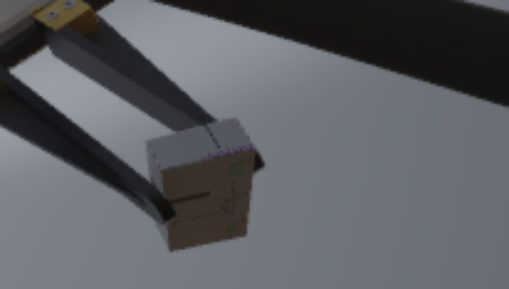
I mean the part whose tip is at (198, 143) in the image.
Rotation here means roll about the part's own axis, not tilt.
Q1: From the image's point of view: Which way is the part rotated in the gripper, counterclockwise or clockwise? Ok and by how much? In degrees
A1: 18° clockwise

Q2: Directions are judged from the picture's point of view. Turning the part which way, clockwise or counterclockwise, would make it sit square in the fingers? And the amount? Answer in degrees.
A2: 18° counterclockwise

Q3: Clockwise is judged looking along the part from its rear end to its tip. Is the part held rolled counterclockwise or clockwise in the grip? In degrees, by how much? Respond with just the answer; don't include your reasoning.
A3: 18° counterclockwise
